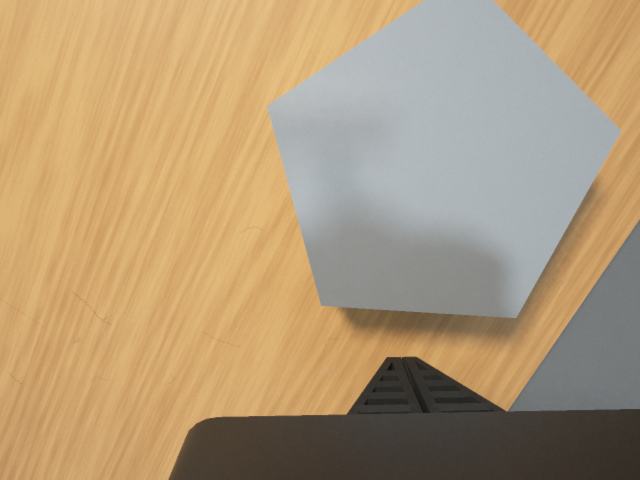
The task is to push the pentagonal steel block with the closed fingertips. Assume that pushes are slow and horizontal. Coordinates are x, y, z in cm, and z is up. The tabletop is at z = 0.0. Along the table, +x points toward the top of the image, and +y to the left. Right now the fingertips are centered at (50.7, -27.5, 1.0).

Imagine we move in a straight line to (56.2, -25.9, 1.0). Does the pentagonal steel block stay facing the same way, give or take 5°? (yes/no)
no

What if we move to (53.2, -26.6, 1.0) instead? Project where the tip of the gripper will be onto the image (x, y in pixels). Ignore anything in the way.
(373, 294)

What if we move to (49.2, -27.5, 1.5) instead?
(401, 426)
